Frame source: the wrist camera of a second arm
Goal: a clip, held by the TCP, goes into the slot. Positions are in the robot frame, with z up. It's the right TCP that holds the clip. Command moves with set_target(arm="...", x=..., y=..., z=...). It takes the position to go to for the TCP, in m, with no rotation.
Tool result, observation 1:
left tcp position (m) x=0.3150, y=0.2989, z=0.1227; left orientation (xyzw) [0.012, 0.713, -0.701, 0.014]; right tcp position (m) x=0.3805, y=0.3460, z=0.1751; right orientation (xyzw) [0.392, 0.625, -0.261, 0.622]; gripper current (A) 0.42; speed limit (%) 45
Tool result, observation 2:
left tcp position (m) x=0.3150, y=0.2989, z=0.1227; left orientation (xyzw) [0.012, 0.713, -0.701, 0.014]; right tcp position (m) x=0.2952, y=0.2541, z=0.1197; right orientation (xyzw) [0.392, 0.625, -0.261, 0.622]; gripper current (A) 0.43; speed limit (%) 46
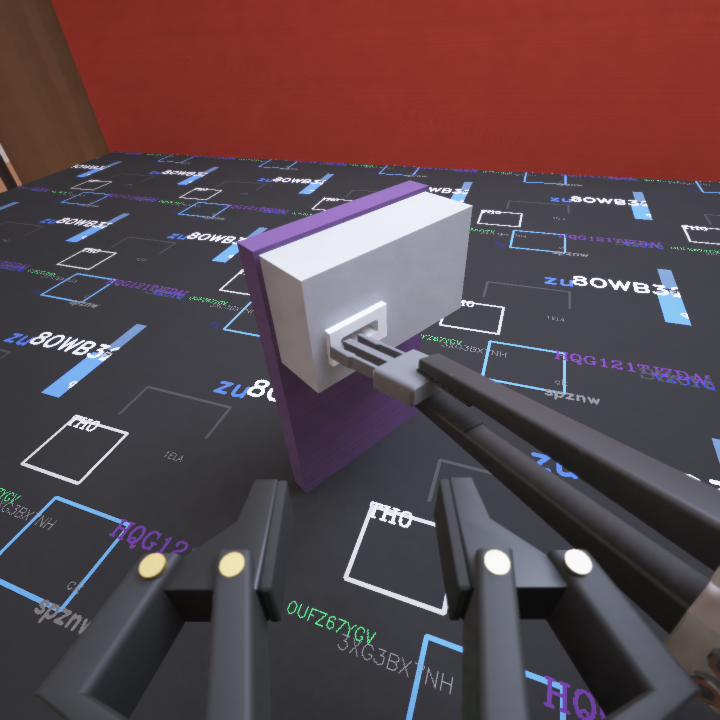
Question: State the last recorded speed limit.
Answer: 46%
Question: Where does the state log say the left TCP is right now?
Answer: x=0.3150, y=0.2989, z=0.1227
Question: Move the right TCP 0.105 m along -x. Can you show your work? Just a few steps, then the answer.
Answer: Now at x=0.2952, y=0.2541, z=0.1197
Move by x=-0.1050, y=0.0000, z=0.0000
x: 0.2952 - 0.1050 = 0.1902
y: 0.2541 + 0.0000 = 0.2541
z: 0.1197 + 0.0000 = 0.1197
Answer: set_target(arm="right", x=0.1902, y=0.2541, z=0.1197)
